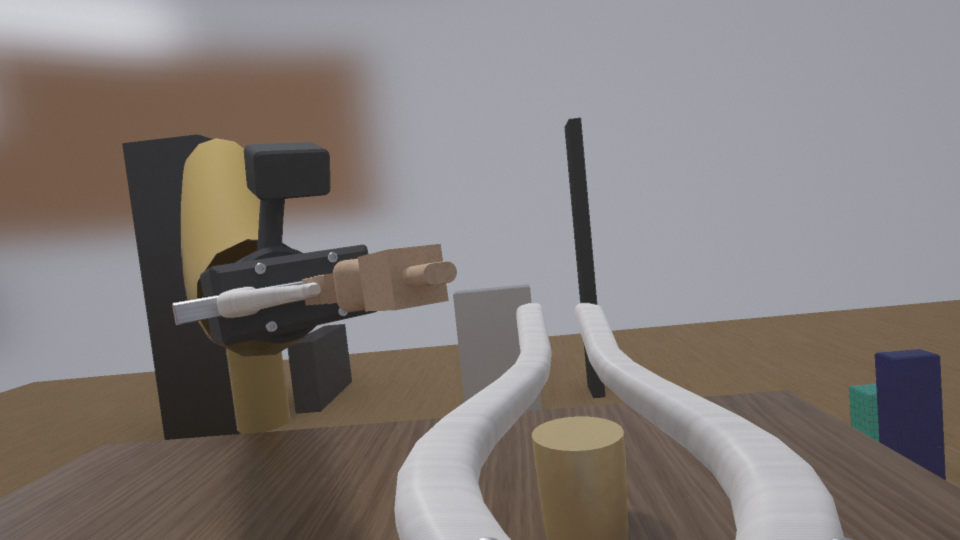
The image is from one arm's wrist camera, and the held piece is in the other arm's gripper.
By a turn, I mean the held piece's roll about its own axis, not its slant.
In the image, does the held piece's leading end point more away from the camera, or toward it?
toward

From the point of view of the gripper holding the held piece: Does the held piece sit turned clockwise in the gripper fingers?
no

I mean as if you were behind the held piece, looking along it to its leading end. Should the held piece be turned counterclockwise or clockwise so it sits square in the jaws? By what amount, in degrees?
2° clockwise
